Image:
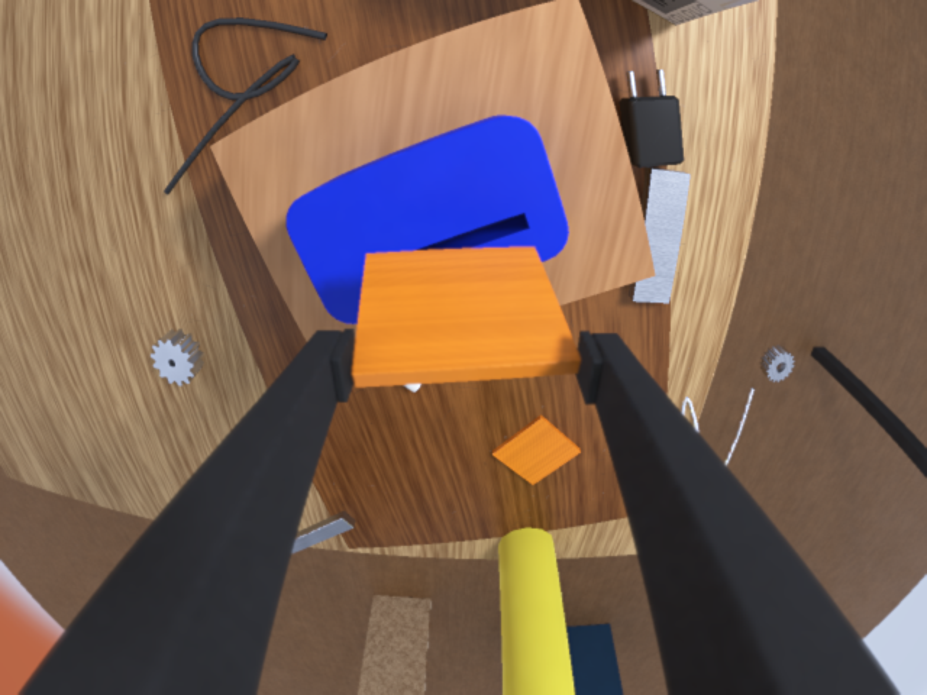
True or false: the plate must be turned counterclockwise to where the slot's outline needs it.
True

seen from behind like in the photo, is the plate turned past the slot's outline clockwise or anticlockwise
clockwise

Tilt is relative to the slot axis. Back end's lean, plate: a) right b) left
a

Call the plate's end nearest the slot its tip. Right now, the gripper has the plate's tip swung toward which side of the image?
Left

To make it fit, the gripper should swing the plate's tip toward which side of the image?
Right

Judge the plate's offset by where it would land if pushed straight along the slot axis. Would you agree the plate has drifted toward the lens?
Yes

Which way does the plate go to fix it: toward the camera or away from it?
Away from the camera, 2.1 mm.

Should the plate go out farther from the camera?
Yes

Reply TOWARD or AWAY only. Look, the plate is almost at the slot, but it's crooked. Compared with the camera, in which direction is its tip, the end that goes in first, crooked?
TOWARD

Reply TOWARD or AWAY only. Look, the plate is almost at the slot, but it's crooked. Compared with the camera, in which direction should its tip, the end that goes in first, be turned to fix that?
AWAY

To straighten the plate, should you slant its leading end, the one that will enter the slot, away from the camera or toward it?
away
